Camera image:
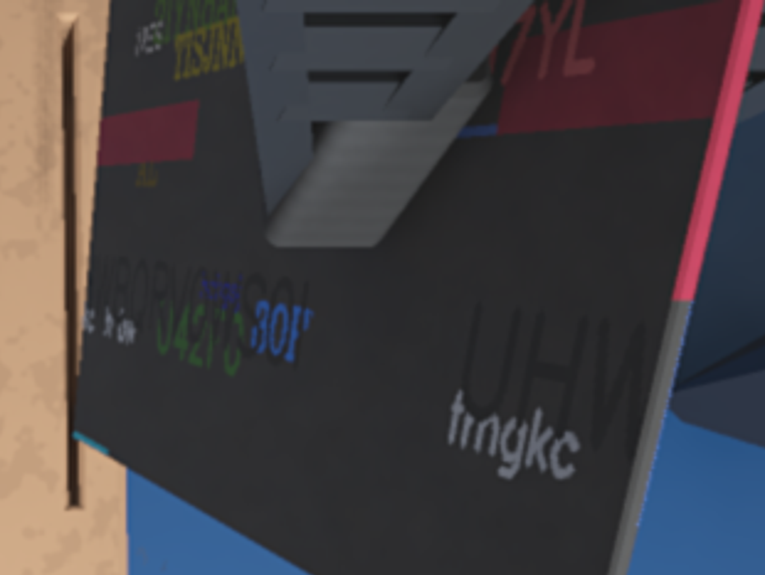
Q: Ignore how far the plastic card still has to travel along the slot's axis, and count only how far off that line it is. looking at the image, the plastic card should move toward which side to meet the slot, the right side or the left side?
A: the right side
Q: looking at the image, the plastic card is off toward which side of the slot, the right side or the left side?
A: the left side
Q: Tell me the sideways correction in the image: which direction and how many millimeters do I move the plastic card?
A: Right, 1.7 mm
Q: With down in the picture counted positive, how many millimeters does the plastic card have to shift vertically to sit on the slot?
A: 4.7 mm
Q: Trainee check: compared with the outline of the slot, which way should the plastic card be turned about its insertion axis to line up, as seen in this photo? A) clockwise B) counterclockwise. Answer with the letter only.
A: B
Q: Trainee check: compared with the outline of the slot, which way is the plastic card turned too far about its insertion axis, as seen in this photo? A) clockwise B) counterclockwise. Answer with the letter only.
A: A
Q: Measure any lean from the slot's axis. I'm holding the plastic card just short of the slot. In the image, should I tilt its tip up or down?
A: Down
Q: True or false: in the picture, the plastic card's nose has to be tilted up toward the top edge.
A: False
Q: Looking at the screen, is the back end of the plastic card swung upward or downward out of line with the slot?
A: downward
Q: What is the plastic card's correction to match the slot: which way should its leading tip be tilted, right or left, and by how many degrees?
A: Right, 6 degrees
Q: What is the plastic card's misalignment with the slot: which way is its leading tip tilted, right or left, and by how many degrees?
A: Left, 6 degrees
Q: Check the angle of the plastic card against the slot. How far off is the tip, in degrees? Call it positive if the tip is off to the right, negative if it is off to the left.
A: -6°
